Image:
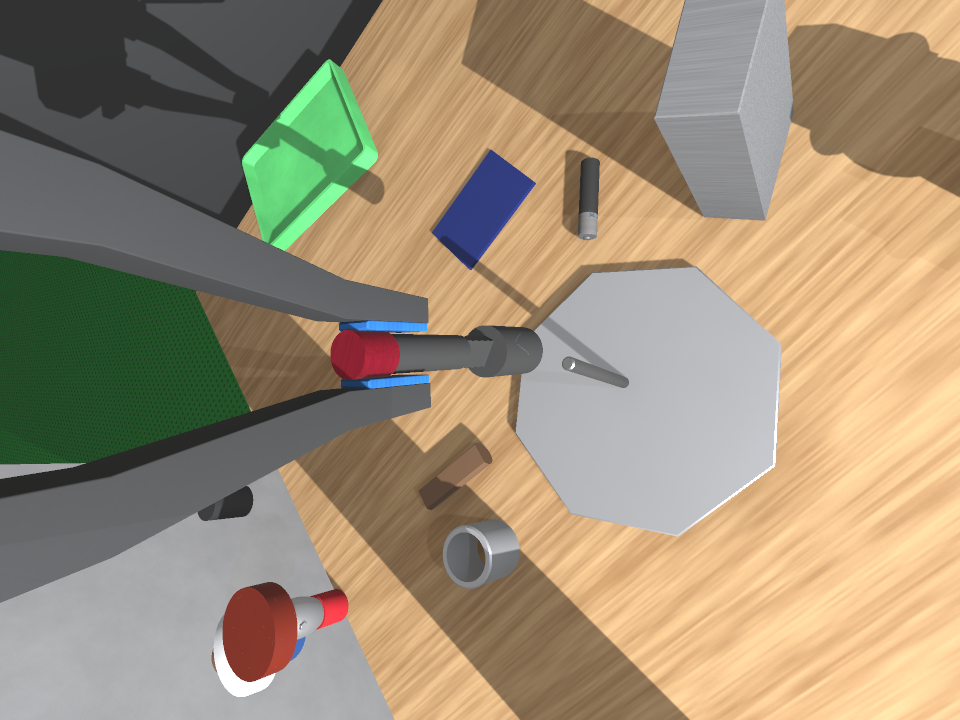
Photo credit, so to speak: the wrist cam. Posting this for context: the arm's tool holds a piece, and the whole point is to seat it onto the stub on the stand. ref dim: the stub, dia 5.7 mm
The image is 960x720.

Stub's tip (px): (567, 363)
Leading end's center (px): (522, 350)
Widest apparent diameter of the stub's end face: 11 px
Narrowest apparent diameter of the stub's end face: 10 px
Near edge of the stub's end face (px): (572, 364)
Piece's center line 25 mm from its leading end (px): (483, 351)
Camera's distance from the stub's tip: 20.9 cm
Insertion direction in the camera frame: [0.54, 0.14, 0.83]
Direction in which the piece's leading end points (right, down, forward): [0.54, -0.03, 0.84]
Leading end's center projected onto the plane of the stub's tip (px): (557, 362)
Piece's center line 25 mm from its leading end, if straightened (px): (484, 337)
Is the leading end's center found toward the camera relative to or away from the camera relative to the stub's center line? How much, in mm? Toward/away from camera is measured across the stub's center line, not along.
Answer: 4.4 mm away
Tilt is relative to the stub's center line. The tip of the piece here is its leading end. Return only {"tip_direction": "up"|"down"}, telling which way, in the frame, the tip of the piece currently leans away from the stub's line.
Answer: {"tip_direction": "up"}
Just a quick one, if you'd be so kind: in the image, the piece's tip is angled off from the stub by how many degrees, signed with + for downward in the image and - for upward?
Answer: -9°
